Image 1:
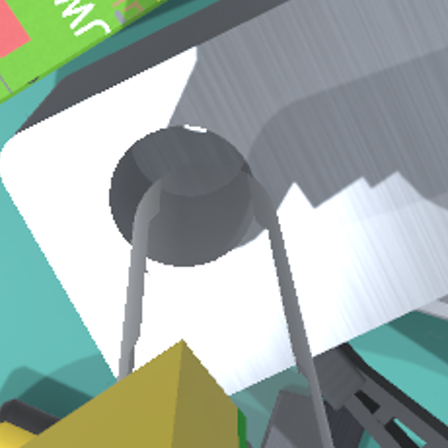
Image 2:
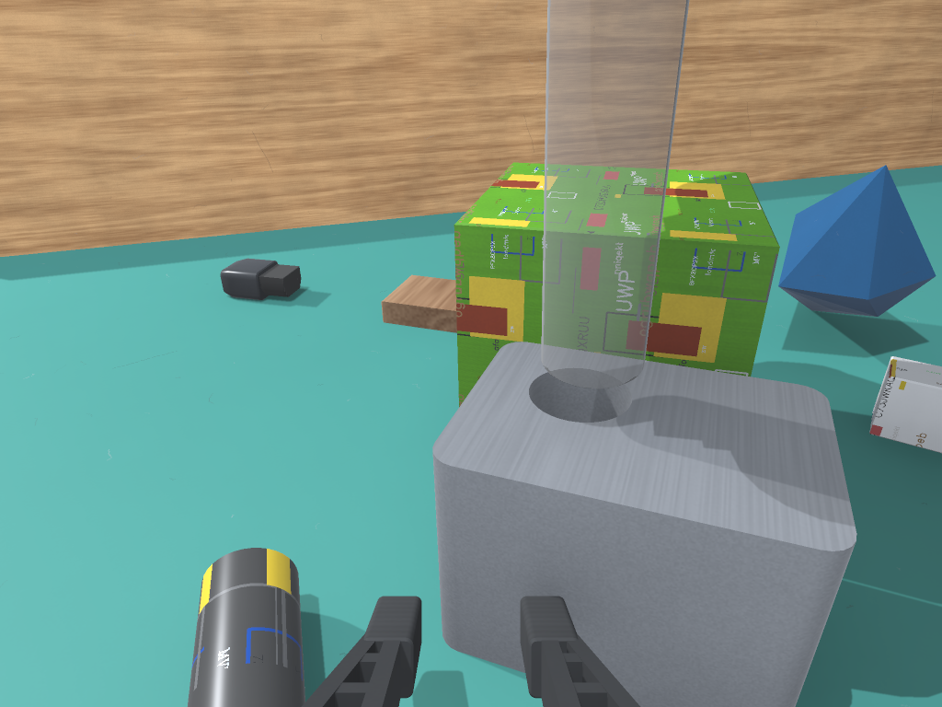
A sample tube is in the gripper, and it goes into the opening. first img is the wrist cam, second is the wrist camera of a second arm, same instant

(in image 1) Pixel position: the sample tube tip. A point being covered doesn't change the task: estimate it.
[206, 229]

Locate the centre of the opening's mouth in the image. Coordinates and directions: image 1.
[182, 197]

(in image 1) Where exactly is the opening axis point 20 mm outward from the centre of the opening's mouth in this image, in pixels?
[178, 232]

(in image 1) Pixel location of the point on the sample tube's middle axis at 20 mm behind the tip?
[209, 279]

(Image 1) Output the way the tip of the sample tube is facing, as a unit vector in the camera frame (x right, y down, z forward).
[-0.09, -0.34, 0.93]

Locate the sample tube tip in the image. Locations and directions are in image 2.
[591, 361]

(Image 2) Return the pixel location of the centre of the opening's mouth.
[579, 393]

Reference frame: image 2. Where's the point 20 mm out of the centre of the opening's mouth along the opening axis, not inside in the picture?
[585, 323]

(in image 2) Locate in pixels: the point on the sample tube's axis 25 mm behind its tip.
[598, 267]

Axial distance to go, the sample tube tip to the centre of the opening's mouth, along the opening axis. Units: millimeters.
12 mm

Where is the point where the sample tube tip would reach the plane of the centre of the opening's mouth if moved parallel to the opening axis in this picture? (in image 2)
[588, 403]

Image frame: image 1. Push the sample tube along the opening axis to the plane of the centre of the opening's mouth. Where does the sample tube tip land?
[207, 209]

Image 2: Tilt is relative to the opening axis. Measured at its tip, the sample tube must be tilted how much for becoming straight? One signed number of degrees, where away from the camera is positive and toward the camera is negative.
-5°

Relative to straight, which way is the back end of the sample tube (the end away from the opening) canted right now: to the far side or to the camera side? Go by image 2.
Camera side

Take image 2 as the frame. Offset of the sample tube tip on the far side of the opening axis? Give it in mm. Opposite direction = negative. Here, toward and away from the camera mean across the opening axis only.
-4

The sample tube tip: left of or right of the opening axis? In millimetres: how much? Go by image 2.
2 mm right

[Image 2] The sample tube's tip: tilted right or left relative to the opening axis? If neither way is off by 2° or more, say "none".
none
